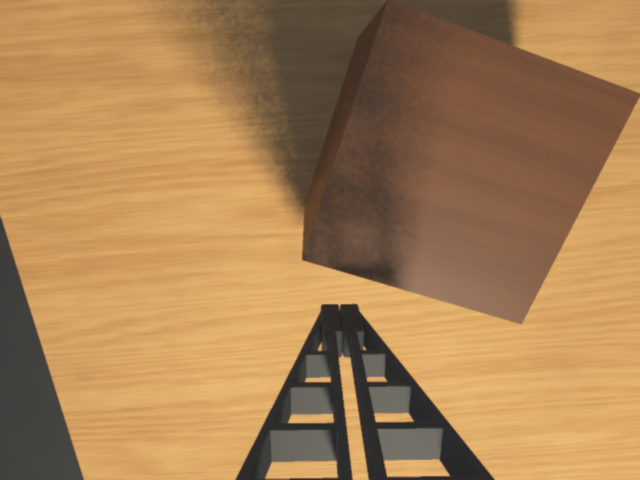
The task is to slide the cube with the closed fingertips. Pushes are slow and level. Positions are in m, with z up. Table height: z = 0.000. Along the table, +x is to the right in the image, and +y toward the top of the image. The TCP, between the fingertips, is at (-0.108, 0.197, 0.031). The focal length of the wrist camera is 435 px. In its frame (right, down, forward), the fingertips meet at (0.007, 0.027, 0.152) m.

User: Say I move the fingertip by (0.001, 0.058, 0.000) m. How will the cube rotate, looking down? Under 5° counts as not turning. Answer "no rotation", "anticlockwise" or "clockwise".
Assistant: clockwise

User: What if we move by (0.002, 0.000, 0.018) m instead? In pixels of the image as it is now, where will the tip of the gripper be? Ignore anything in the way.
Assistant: (349, 343)
